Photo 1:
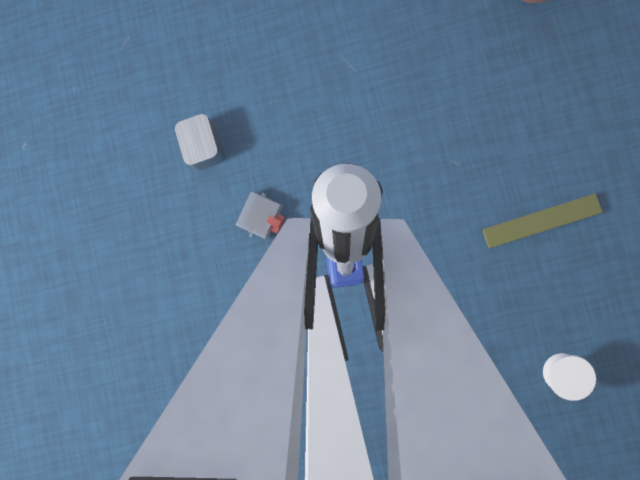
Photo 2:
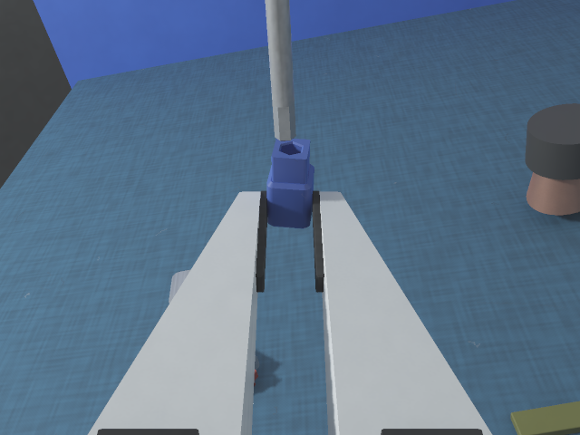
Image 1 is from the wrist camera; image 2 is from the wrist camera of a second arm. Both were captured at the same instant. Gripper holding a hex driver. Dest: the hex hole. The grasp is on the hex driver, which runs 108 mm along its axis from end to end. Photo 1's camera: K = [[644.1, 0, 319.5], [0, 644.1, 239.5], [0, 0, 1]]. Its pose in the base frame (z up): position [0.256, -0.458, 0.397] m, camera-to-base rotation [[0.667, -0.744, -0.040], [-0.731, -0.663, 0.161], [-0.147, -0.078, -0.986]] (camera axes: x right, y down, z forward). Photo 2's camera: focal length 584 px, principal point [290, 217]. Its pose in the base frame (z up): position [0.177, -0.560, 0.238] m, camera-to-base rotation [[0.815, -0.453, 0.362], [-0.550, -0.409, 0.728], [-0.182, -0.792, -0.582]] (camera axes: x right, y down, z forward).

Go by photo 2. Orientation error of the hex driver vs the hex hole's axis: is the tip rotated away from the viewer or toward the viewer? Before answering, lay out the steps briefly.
Tip at [285, 137]
30 mm back along its center line: [278, 26]
If it were straight, that would be at [285, 30]
The difference has a component of 4.3 px away from the viewer
At about 1.44 px/mm, that's 4.3 / 1.44 = 3.0 mm
Its rear end leans asin(3.0 / 30) = 6° that way, so its tip points toward the viewer
Answer: Toward

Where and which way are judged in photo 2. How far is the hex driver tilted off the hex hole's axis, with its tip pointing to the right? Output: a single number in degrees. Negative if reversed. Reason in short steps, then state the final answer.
Tip at [285, 137]
30 mm back along its center line: [278, 26]
If it were straight, that would be at [285, 30]
The difference has a component of 7.1 px to the left
At about 4.05 px/mm, that's 7.1 / 4.05 = 1.8 mm
Its rear end leans asin(1.8 / 30) = 3° that way, so its tip points to the right
Answer: 3

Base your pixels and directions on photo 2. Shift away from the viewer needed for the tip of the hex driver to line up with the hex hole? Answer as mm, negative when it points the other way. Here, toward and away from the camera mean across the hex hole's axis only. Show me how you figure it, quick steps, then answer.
Tip at [285, 137], hex hole at [291, 148]
Gap along the axis ≈ 3.7 mm
Pushed straight in, it lands at [285, 149]
Its miss has a component of 1.3 px toward the viewer
Scale that way ≈ 1.85 px/mm
Offset = 1.3 / 1.85 = 0.7 mm
Answer: 0.7

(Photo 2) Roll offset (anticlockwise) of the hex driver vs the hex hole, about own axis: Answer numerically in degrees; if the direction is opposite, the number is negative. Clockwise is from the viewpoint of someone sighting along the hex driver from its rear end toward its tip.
-23

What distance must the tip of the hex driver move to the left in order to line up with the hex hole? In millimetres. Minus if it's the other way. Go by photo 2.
-1.6

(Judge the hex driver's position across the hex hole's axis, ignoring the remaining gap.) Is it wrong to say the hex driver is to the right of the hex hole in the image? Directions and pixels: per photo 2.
Yes
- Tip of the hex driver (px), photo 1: [345, 268]
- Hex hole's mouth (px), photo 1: [348, 266]
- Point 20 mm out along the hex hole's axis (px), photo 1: [353, 262]
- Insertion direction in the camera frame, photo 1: [-0.04, 0.10, 0.99]
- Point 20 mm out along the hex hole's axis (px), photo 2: [291, 81]
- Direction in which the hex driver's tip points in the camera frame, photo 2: [0.05, 0.85, 0.53]
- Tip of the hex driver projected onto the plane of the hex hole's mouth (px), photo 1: [344, 269]

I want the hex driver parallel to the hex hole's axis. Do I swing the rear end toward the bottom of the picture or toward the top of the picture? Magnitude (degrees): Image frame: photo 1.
5 degrees down
